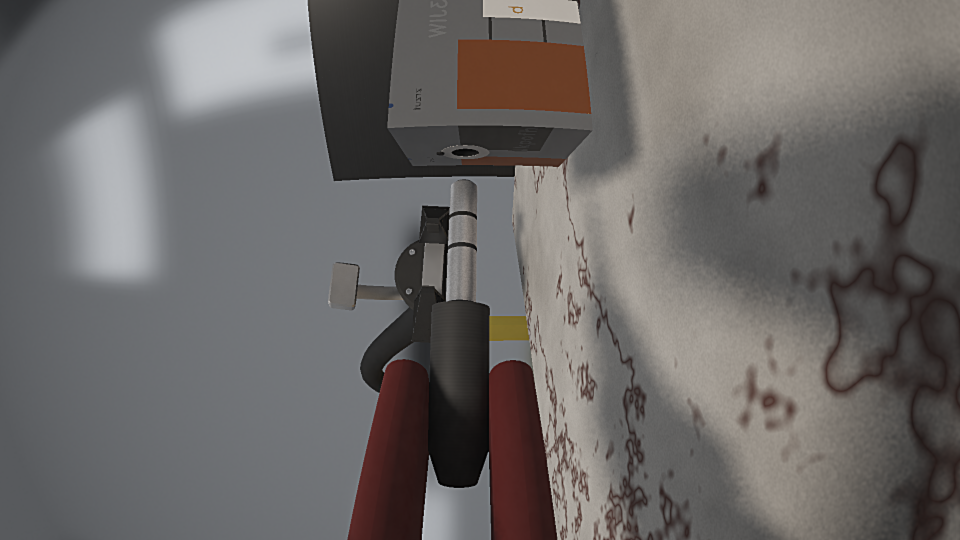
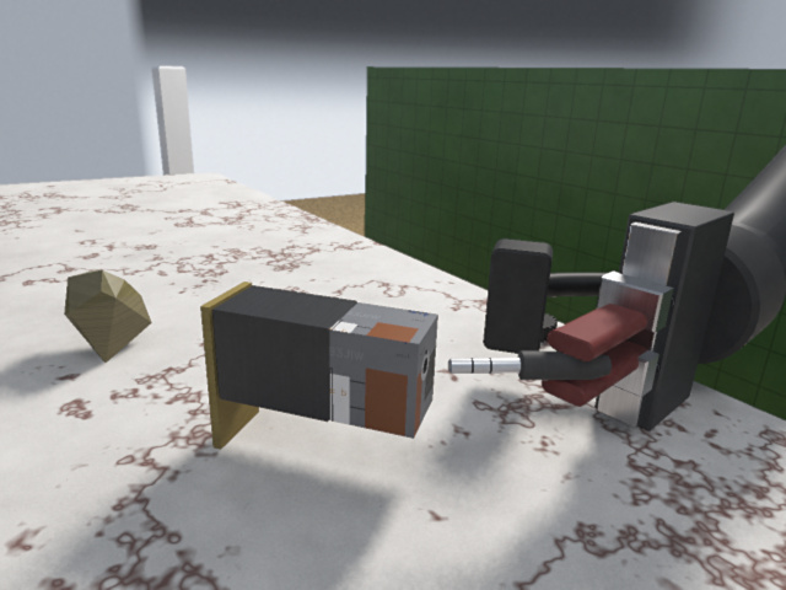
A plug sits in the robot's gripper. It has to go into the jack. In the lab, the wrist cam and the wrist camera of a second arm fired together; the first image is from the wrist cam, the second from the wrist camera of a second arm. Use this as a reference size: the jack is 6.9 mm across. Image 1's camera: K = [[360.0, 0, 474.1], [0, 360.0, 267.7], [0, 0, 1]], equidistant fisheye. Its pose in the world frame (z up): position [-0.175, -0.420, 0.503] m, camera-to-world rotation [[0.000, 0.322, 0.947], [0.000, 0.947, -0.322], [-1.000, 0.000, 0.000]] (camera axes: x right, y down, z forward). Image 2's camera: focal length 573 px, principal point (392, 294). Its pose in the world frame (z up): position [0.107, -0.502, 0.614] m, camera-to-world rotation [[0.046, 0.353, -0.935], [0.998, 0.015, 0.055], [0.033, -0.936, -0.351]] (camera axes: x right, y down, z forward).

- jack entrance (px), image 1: (465, 152)
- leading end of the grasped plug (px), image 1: (464, 184)
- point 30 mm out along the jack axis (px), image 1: (465, 271)
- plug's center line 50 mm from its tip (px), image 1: (458, 404)
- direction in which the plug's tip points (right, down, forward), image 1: [0.01, -0.95, 0.32]
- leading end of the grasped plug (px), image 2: (448, 365)
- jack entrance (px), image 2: (425, 365)
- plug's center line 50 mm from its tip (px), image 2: (568, 365)
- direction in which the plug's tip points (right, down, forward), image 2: [-1.00, 0.00, -0.05]
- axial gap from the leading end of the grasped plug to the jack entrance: 9.0 mm
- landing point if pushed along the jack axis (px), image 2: (427, 362)
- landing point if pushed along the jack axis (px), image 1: (464, 148)
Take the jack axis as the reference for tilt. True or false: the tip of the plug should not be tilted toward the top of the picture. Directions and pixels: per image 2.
False
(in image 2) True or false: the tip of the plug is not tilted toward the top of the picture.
True
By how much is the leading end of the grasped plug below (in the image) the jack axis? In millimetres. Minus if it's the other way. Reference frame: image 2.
-1.7
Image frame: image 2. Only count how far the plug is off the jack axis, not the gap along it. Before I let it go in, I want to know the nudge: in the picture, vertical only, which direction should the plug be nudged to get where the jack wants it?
Down
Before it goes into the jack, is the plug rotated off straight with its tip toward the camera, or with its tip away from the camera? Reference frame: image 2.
It's rotated with its tip toward the camera.
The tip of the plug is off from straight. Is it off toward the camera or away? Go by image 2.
toward
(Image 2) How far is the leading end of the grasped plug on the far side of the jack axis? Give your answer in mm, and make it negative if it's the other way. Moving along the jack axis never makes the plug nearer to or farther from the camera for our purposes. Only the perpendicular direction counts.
2.8
